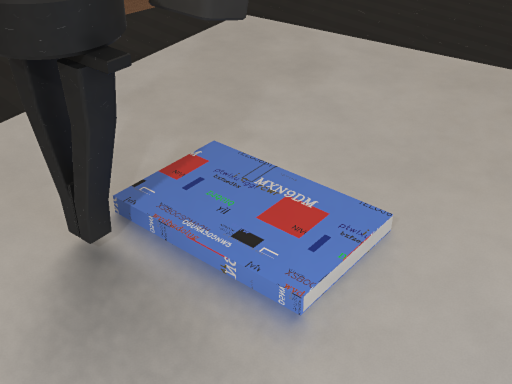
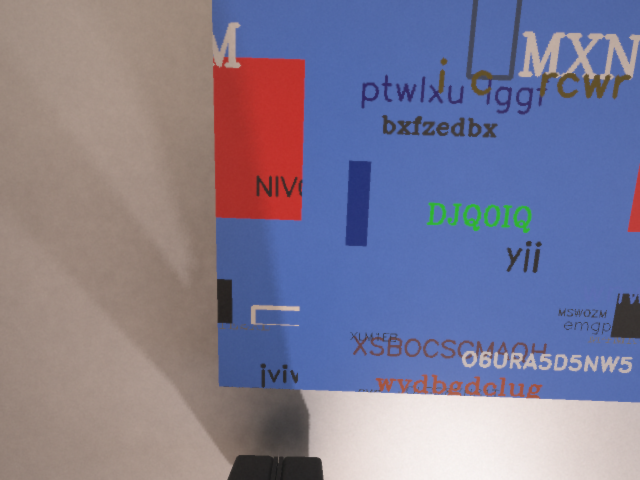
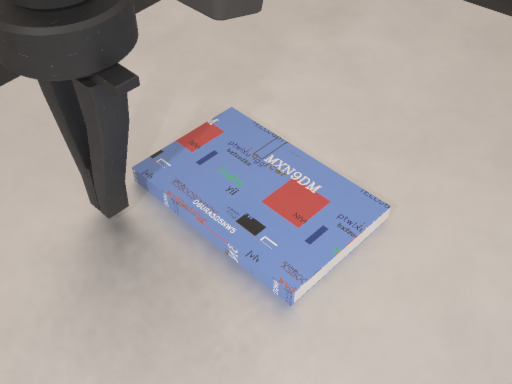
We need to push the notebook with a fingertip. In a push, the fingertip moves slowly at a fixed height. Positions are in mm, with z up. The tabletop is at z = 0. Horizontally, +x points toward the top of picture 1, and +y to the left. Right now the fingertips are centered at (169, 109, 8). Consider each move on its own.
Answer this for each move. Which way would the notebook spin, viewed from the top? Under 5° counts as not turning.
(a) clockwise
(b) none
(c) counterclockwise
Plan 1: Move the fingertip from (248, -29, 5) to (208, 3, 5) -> b
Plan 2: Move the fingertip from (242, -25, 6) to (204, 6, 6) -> b
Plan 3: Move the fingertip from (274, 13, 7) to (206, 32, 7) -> c
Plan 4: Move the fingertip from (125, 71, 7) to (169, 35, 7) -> b
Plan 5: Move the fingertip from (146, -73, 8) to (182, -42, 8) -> c
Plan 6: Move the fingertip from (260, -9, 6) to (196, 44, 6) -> c
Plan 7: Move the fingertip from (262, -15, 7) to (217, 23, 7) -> c
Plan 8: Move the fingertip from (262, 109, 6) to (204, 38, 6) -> b
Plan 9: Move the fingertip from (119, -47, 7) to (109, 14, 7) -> a
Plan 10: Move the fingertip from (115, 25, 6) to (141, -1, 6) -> c
